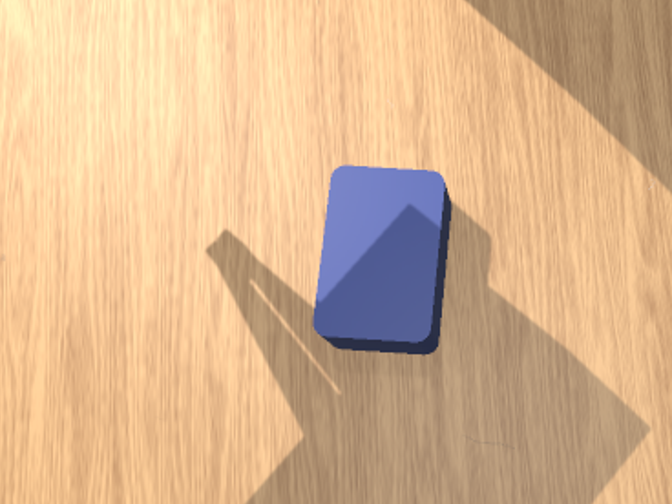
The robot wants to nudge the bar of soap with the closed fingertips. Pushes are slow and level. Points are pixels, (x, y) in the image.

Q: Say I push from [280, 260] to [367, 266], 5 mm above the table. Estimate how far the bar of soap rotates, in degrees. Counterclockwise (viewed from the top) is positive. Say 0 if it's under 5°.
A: 0
